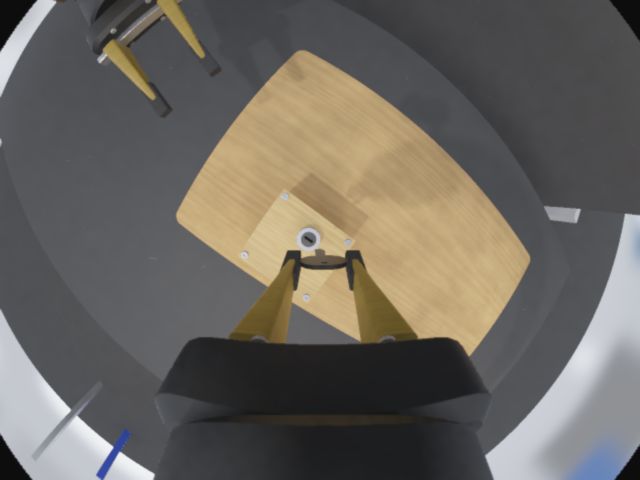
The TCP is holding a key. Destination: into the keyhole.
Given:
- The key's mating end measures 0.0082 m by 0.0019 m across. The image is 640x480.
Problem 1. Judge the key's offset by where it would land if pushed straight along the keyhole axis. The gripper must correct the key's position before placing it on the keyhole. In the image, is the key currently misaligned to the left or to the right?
To the right
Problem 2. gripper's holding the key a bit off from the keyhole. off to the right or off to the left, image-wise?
to the right
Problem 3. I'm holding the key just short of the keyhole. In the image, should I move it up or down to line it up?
up
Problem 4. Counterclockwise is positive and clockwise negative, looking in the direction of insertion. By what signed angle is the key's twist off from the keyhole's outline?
+37°
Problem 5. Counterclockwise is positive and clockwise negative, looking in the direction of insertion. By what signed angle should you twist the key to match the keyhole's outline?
-37°
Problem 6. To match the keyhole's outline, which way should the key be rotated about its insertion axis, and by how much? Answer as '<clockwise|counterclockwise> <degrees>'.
clockwise 37
